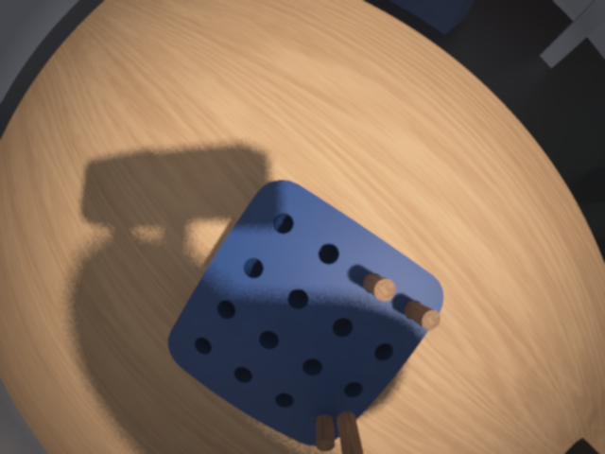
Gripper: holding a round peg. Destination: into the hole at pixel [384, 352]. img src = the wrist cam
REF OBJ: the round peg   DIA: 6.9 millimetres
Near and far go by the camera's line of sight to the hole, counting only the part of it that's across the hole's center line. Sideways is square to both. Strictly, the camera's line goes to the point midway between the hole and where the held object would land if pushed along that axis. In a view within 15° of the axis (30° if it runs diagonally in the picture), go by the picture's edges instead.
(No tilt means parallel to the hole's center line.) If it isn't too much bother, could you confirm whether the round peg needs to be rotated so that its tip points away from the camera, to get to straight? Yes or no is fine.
Yes
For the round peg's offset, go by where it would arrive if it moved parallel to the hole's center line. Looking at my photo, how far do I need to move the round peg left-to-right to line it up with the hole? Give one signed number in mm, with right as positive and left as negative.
+21.8 mm
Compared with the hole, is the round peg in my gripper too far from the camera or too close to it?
It's too far from the camera.
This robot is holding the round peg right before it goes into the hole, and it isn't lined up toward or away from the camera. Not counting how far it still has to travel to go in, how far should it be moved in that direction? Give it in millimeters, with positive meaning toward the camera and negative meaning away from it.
+16.1 mm
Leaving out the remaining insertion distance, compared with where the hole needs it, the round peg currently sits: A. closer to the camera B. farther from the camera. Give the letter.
B
